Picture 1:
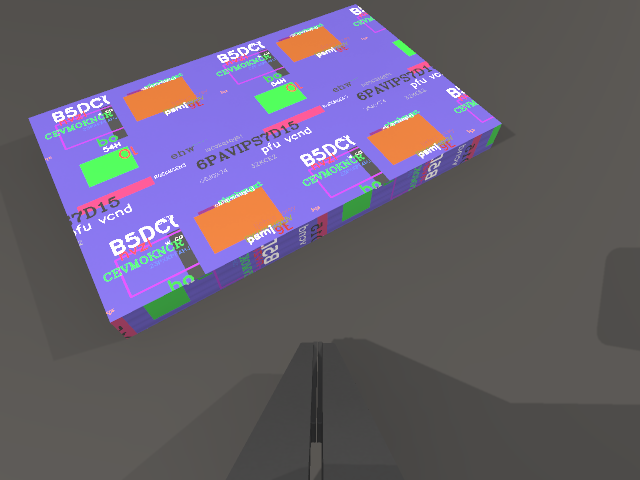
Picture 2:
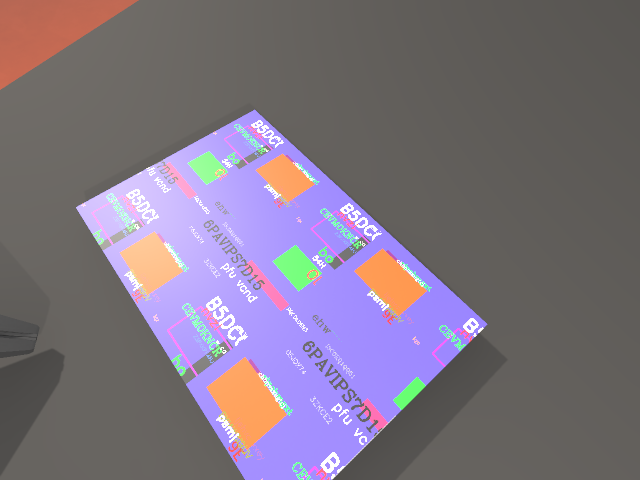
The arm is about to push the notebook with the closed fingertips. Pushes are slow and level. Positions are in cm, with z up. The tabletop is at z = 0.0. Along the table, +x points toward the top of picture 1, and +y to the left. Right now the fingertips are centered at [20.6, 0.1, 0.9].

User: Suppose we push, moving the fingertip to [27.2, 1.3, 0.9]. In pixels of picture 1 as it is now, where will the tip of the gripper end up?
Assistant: [284, 171]

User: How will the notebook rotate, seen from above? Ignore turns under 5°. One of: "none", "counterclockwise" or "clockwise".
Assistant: none
